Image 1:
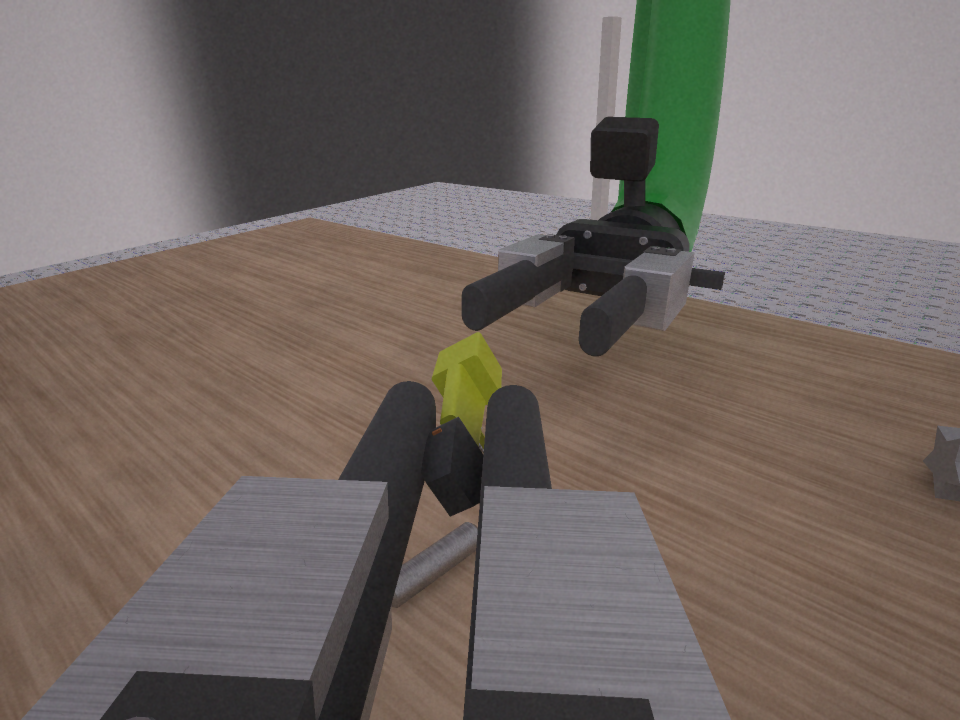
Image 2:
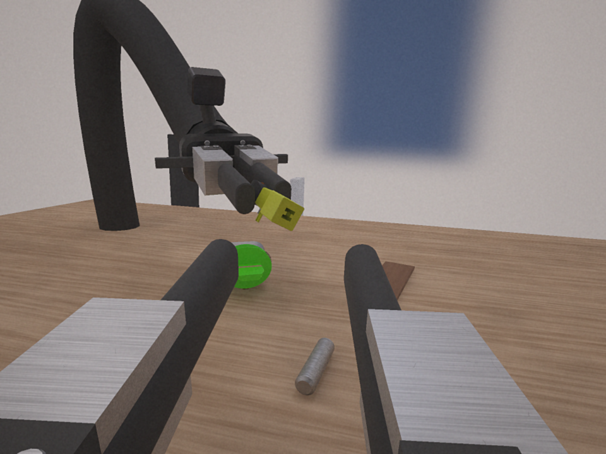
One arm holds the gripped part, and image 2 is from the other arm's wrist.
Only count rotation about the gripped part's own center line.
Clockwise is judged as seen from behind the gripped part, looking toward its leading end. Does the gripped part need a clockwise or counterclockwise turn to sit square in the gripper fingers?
clockwise

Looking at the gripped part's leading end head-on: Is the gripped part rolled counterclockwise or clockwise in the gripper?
clockwise

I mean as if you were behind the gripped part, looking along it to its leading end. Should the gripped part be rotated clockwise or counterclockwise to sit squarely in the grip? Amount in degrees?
30.7° clockwise
